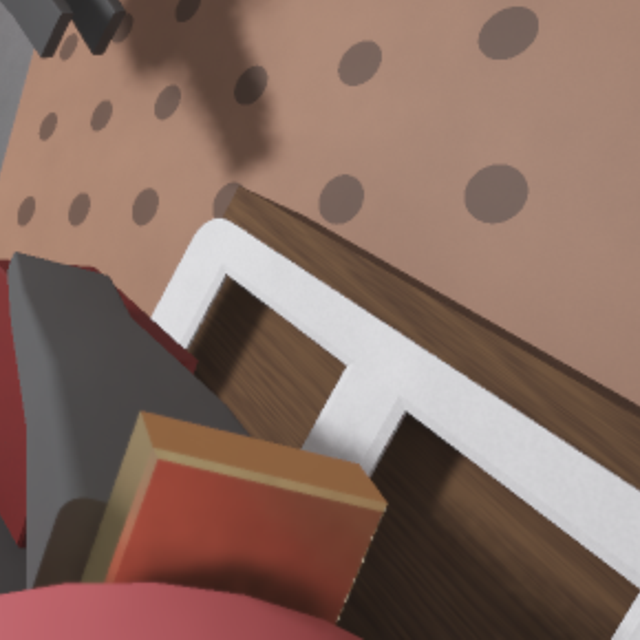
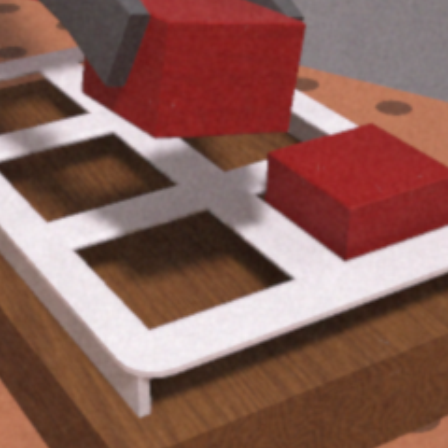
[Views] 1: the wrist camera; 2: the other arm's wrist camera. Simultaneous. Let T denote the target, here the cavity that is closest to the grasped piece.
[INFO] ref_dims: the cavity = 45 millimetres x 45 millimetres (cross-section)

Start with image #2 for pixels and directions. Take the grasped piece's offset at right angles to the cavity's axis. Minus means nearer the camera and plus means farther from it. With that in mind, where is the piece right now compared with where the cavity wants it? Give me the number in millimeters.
+7.9 mm
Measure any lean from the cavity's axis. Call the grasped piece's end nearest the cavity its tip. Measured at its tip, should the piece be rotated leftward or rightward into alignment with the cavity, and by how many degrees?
Rightward, 7°
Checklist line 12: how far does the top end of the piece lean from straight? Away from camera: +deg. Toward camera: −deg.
9°
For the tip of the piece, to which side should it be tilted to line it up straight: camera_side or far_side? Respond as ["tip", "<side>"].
["tip", "far_side"]
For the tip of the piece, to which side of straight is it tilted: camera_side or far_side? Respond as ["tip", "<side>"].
["tip", "camera_side"]
